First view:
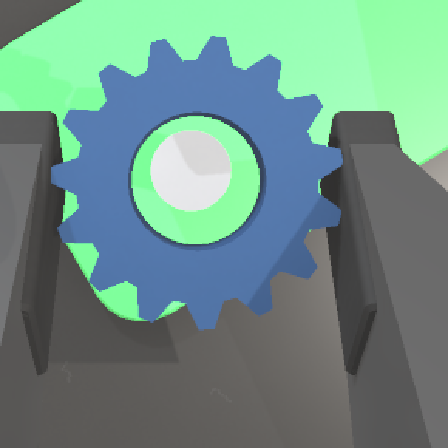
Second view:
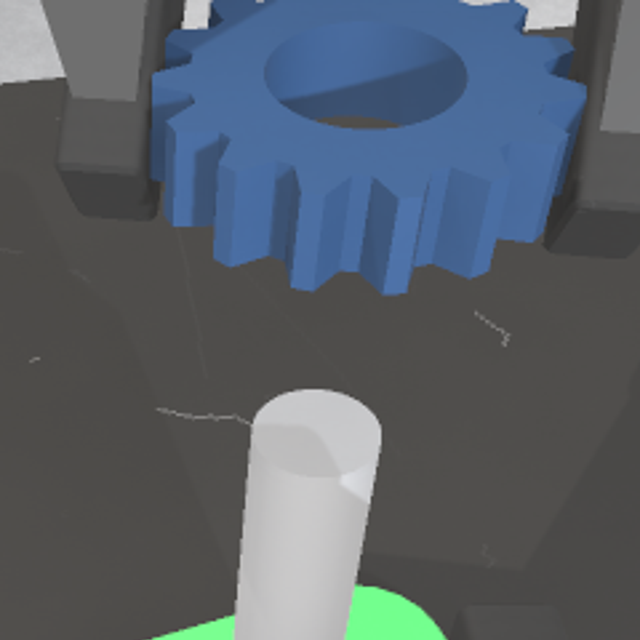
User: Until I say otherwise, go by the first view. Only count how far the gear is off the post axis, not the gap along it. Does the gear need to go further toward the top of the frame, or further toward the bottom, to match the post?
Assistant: Further toward the top

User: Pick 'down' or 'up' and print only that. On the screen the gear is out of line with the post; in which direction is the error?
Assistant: down
